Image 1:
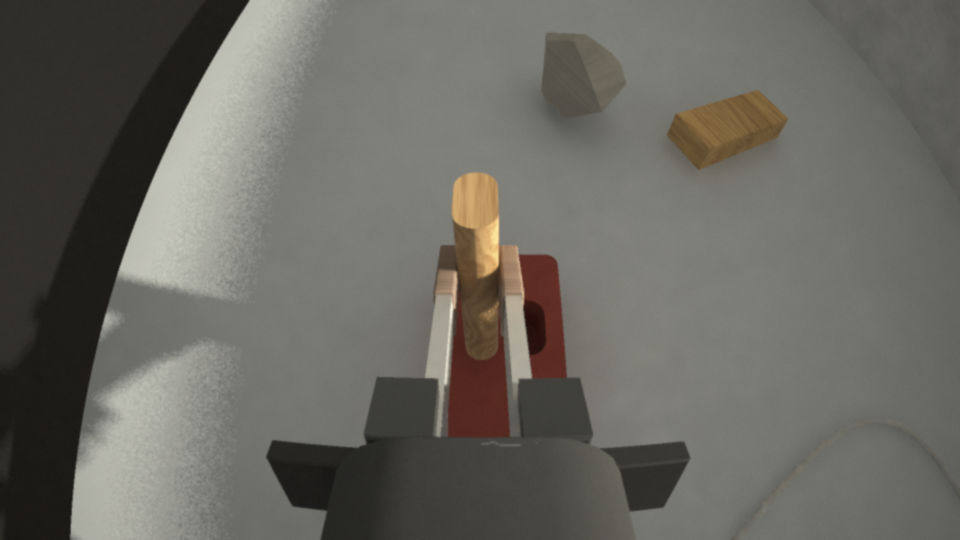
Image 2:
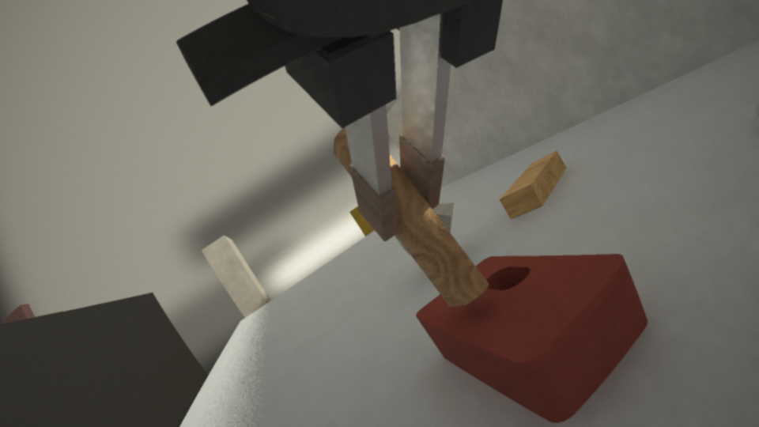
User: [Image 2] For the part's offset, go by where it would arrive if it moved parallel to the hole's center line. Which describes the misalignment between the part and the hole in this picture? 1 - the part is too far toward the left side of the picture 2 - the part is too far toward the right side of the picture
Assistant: 1
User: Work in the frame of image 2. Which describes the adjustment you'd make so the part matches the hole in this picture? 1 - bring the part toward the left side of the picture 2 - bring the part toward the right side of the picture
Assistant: 2
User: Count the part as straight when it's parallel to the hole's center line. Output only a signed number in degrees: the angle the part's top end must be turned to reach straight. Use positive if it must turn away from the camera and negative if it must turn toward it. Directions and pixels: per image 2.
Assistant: -7.6
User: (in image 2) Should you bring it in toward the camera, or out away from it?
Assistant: Out away from it
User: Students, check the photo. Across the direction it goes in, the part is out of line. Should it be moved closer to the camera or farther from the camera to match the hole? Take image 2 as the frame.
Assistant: Farther
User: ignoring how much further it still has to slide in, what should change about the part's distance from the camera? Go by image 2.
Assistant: make it farther
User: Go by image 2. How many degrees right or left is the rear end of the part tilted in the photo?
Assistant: 5.3° left.
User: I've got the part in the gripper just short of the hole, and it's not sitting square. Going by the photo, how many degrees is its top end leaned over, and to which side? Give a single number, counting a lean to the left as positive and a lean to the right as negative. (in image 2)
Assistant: 5.3°
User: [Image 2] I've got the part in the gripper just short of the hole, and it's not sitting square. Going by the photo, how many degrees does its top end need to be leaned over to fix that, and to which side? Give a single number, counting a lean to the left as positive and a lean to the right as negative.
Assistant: -5.3°
